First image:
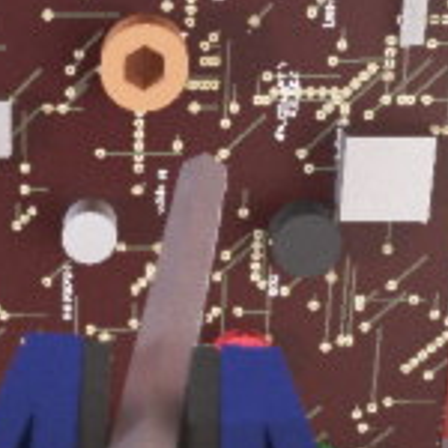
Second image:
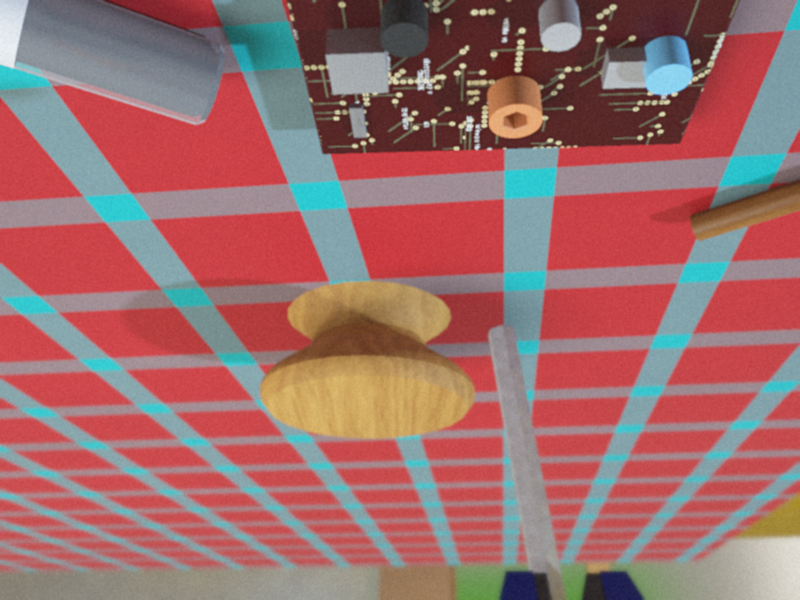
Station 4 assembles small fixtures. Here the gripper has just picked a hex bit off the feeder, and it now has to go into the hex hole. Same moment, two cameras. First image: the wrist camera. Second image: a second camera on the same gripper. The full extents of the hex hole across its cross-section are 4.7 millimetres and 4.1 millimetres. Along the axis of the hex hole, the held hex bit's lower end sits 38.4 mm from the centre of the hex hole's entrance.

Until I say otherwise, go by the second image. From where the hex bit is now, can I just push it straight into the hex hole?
Not yet. Swing the hex bit's back end 6° left and 2° away from the camera, pivoting on its leading end. Twist it 3° counterclockwise, as seen from its back end. Move the hex bit 4.4 mm right and 0.7 mm away from the camera. Then push it straight in.
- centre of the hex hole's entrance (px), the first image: (144, 68)
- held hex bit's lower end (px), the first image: (203, 176)
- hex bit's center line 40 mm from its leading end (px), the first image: (156, 395)
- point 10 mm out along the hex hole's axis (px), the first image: (145, 91)
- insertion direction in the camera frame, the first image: [0.12, -0.42, 0.90]
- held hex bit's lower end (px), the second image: (500, 330)
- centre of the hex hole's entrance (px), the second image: (515, 121)
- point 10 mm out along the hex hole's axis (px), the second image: (519, 170)
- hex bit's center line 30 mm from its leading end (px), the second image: (538, 535)
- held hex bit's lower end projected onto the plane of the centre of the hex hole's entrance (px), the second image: (488, 121)
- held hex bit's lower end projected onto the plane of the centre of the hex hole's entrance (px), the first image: (188, 71)
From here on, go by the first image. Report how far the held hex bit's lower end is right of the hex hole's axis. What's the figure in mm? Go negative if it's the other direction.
+4.5
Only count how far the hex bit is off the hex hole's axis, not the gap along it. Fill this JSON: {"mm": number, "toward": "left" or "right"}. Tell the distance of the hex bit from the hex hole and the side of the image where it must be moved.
{"mm": 4.5, "toward": "left"}
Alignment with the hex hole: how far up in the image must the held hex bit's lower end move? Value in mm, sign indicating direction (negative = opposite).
+0.2
